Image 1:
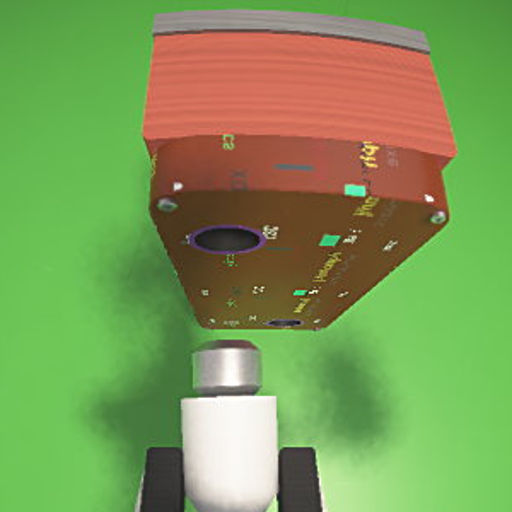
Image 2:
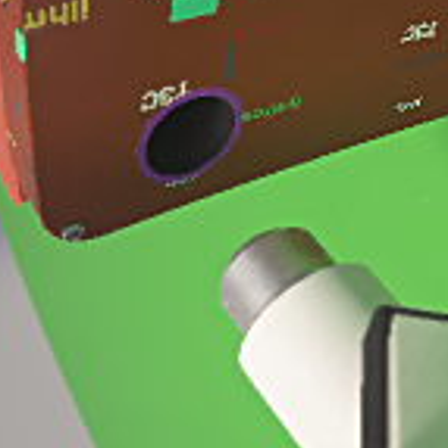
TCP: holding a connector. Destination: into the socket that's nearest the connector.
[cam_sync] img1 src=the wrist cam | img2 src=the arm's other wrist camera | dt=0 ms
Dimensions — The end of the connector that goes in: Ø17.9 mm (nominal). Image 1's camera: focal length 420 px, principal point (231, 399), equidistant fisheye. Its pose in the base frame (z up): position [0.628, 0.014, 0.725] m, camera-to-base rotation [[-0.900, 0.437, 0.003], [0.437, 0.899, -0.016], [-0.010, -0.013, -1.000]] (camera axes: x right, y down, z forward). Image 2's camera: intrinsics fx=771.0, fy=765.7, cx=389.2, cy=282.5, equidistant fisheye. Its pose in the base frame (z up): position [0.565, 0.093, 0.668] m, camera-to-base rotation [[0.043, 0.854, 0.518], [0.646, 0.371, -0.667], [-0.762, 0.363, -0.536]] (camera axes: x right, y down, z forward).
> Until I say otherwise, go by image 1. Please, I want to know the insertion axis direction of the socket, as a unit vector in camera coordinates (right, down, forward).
[0.00, -1.00, 0.01]
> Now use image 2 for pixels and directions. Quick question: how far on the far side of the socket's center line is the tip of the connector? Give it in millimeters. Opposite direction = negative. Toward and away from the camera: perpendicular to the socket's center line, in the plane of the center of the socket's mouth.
-2
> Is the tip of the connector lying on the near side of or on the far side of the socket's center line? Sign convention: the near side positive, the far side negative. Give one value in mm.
+2
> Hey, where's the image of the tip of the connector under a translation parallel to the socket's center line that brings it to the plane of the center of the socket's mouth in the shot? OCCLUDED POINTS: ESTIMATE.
(172, 143)
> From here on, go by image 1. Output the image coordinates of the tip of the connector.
(226, 343)
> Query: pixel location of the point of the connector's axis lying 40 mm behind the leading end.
(232, 498)
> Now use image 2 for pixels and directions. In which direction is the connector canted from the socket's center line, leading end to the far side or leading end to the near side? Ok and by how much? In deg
Far side, 2°
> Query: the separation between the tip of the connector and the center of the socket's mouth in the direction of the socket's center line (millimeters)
30 mm
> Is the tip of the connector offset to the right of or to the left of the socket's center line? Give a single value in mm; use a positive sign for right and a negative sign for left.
-3
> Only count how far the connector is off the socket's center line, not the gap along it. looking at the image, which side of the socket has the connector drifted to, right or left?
left
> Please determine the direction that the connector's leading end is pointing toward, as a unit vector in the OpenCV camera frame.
[-0.61, -0.69, 0.40]
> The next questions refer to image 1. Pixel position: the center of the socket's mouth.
(227, 240)
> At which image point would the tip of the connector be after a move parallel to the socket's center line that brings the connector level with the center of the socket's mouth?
(226, 235)
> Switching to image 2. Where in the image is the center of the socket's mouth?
(190, 137)
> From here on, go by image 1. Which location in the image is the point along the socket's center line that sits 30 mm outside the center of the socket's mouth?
(227, 346)
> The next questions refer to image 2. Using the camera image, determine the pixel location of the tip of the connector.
(258, 258)
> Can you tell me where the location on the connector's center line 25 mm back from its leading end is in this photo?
(352, 375)
